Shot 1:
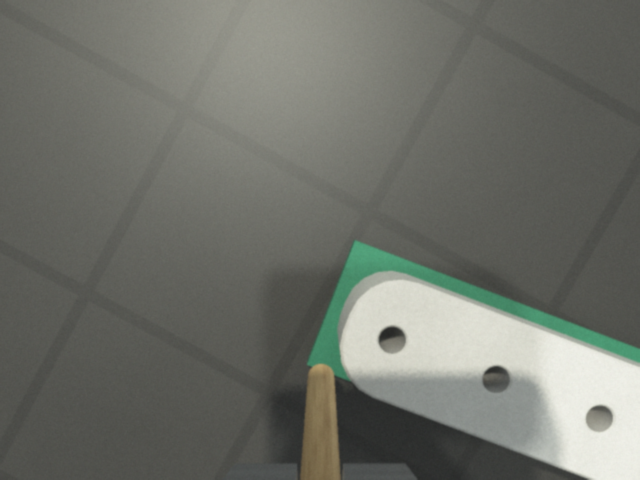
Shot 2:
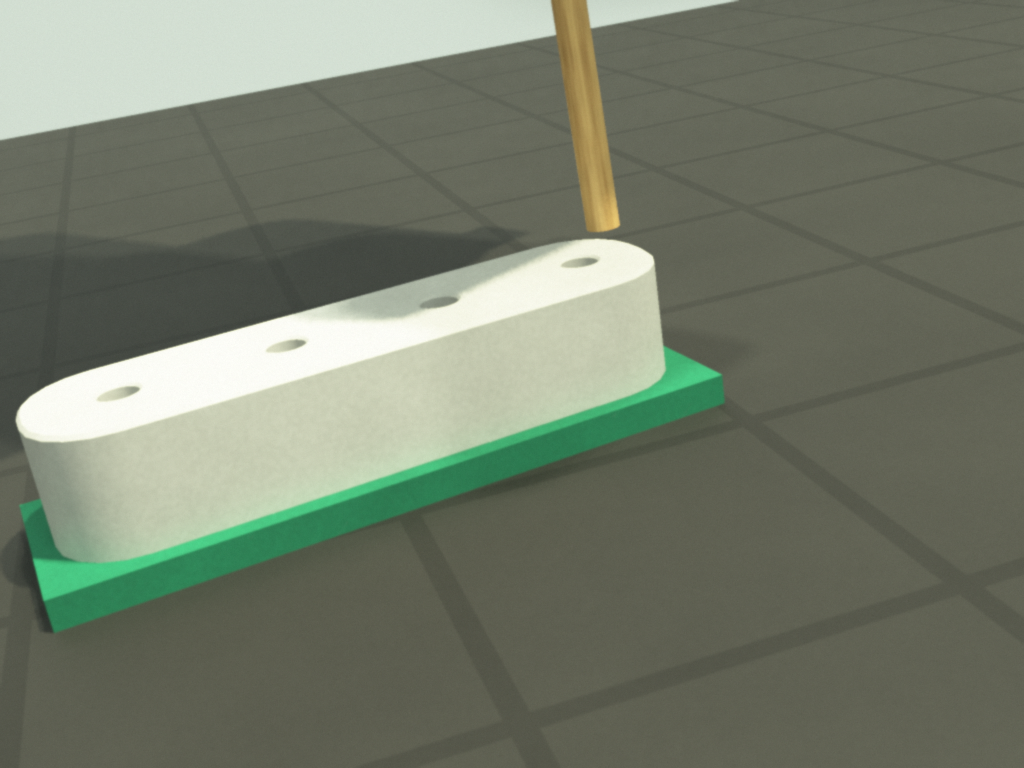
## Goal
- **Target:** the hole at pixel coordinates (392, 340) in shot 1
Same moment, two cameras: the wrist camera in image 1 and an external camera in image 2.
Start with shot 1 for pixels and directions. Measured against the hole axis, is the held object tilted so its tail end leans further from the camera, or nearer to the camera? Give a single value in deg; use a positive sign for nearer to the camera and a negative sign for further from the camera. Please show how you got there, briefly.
Tip at (321, 376)
30 mm back along its center line: (320, 439)
If it were straight, that would be at (321, 431)
The difference has a component of 7.8 px further from the camera
At about 6.03 px/mm, that's 7.8 / 6.03 = 1.3 mm
Its tail end leans asin(1.3 / 30) = 2° that way, so its tip points nearer to the camera
Answer: -2

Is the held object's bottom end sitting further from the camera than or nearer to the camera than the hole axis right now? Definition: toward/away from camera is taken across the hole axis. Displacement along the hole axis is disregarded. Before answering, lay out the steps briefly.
Shot 1: tip at (321, 376), hole at (392, 340)
Shot 2: tip at (603, 227), hole at (579, 261)
Let g be the gap along the axis, d the offset away from shot 1's camera, and s the offset to the right in shot 1
s ≈ -16.9 mm
In shot 1 it looks -0.6 mm out along the axis: 0.26 g + 0.93 d + 0.25 s = -0.6
In shot 2 it looks 5.1 mm out along the axis: 0.96 g + 0.14 d - 0.26 s = 5.1
Solving: g = 0.2 mm, d = 3.8 mm
Answer: Further

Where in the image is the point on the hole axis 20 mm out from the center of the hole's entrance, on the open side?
(406, 366)

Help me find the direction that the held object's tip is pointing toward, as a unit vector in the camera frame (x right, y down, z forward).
[0.00, -0.10, 1.00]

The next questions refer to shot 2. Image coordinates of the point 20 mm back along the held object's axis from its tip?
(585, 109)

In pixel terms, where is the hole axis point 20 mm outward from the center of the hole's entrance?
(562, 136)

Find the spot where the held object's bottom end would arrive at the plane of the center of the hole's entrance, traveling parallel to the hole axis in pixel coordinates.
(603, 228)

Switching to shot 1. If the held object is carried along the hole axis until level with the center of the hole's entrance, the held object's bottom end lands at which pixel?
(321, 376)

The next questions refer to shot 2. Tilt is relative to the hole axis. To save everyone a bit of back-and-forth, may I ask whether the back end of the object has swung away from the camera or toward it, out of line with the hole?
Away

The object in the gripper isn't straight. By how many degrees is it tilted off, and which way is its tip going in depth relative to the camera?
2°, tip toward the camera

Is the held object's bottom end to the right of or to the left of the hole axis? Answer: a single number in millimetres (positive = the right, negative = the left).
4.6

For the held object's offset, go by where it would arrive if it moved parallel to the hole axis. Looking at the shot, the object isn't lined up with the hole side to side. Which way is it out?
Right

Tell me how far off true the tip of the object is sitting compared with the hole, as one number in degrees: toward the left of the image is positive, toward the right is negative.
-2°

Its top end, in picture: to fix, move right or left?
right

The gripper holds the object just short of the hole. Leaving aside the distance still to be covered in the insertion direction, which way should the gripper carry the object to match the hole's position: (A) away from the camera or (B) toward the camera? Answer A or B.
B

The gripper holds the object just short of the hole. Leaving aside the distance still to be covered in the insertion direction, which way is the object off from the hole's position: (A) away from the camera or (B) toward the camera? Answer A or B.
A
